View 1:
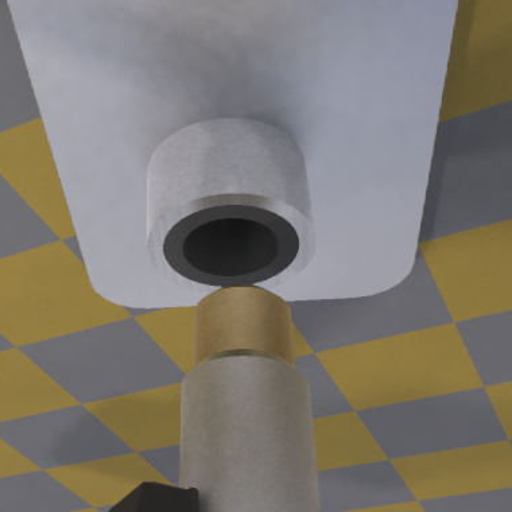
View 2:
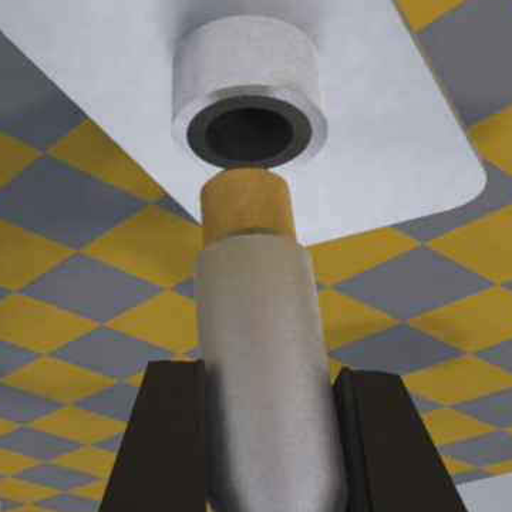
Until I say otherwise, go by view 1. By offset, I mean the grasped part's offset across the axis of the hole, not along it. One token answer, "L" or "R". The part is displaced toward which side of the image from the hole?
R
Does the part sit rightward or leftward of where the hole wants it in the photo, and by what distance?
Rightward, 1.0 mm
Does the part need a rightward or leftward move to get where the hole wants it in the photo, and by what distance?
Leftward, 1.0 mm
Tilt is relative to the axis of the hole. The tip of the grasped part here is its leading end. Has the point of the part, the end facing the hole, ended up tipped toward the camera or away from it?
Away from it
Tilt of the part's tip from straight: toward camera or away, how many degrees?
Away, 2°
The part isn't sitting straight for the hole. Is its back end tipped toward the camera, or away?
Toward
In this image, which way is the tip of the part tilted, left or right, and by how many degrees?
Right, 2 degrees
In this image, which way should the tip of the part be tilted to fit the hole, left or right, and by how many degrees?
Left, 2 degrees
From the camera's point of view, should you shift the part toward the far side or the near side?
The near side
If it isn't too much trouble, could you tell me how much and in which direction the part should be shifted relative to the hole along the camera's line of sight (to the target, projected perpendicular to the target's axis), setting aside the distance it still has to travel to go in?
0.9 mm toward the camera
